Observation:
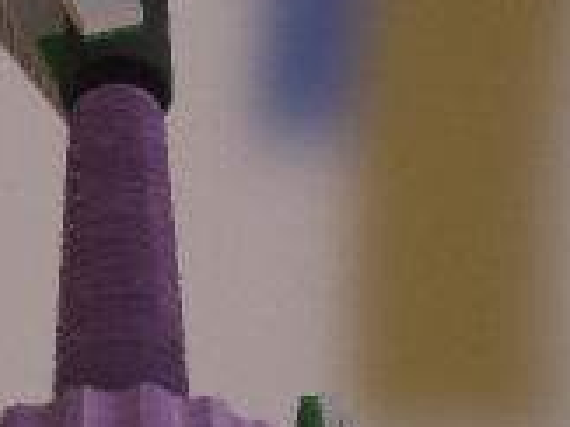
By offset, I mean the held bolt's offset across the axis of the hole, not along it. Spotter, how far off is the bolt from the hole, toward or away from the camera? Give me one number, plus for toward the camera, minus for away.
-2 mm
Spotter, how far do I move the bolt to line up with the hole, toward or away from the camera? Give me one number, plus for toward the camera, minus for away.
+2 mm
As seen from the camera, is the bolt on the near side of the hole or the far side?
far
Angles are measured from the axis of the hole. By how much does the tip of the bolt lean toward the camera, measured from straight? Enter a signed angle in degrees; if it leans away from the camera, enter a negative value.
-8°
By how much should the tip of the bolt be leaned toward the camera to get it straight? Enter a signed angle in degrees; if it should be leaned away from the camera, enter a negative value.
8°
